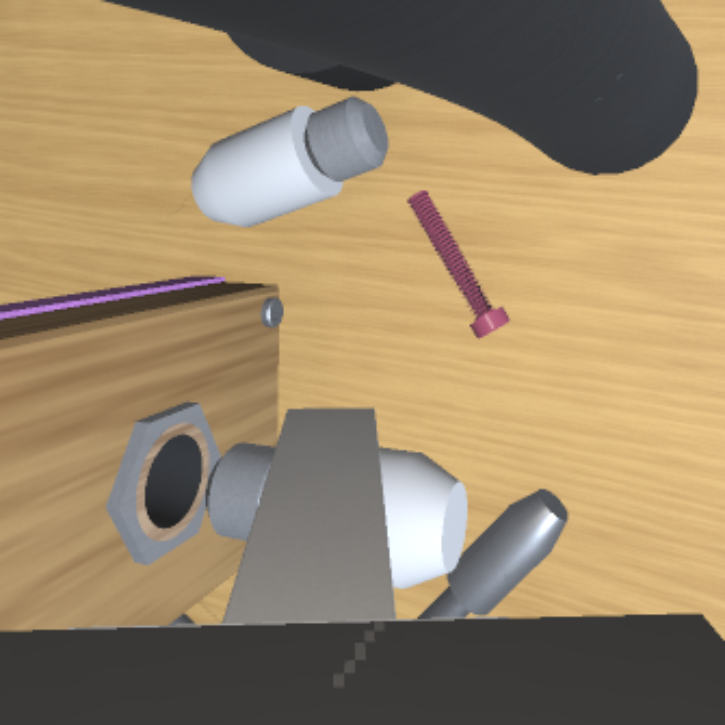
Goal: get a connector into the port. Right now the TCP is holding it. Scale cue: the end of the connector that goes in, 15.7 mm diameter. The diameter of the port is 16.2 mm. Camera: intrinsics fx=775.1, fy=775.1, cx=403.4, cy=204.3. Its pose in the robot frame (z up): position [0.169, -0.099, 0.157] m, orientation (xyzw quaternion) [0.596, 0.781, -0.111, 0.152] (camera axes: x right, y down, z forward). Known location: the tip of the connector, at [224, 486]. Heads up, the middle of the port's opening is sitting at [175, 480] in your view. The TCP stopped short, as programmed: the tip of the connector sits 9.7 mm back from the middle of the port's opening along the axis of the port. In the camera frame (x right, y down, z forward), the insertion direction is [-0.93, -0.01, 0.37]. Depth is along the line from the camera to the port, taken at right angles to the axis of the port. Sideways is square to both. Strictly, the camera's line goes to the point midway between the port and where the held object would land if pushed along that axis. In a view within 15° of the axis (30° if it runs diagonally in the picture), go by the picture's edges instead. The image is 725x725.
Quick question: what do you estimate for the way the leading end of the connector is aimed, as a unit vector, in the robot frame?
[0.25, -0.97, 0.01]
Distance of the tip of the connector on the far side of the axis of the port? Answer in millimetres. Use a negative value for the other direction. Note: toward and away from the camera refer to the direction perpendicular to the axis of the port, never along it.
1.0
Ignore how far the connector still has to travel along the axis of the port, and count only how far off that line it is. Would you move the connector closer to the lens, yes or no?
Yes
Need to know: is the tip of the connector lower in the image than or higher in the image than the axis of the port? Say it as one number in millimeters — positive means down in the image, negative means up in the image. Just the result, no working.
-0.4
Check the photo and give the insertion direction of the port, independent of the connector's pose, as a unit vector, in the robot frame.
[0.25, -0.97, 0.00]
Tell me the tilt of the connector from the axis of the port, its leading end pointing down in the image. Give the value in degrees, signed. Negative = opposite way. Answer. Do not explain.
0
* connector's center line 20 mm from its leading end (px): [325, 504]
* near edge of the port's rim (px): [147, 475]
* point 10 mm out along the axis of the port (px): [221, 488]
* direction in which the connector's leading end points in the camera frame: [-0.93, -0.01, 0.36]
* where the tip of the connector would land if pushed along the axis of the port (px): [178, 478]
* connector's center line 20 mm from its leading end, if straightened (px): [324, 504]
